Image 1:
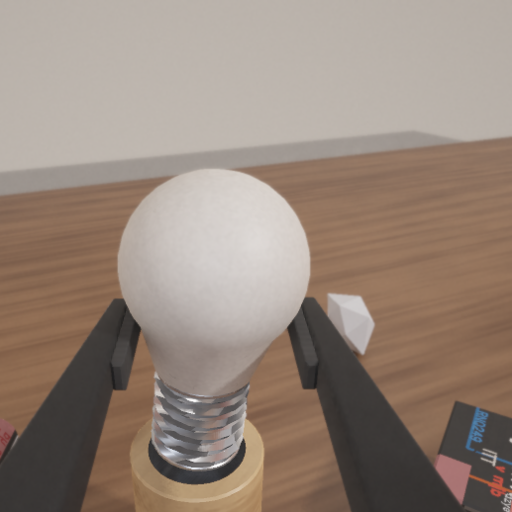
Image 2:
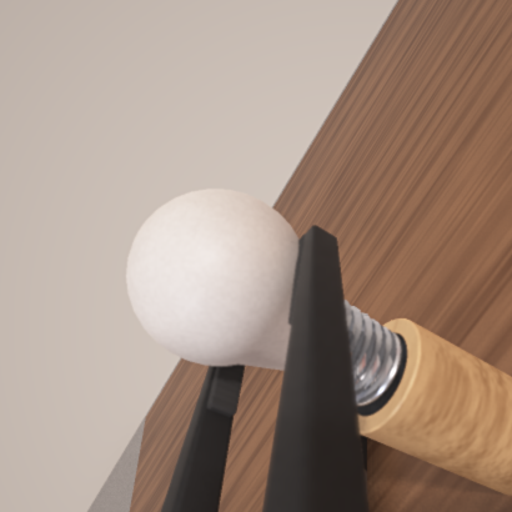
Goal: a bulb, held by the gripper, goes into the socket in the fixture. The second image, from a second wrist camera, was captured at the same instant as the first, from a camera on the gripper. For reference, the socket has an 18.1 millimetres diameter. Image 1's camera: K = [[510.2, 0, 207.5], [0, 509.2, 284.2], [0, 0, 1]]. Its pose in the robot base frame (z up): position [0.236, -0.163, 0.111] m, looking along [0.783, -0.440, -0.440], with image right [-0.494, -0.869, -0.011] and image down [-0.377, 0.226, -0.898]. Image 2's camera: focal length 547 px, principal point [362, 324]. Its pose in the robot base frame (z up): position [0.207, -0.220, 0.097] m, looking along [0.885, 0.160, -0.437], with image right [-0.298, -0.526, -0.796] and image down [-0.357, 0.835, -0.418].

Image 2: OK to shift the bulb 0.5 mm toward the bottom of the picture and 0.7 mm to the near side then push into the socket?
Not yet. Tilt the bulb's tail end 4° toward the bottom of the picture and 4° to the far side, pivoting on its leading end. Then make that move, and slide it straight in.
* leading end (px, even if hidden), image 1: [196, 439]
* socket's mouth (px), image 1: [197, 446]
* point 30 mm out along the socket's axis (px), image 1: [193, 303]
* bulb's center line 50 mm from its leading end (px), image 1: [222, 173]
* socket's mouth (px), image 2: [378, 373]
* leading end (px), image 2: [374, 368]
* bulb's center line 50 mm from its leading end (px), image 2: [141, 231]
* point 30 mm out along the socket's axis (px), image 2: [244, 308]
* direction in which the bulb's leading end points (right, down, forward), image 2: [0.73, 0.47, 0.49]
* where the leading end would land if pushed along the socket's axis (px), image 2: [377, 370]
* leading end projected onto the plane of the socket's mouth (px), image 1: [196, 442]

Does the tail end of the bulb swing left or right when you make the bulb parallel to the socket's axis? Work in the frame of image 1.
left
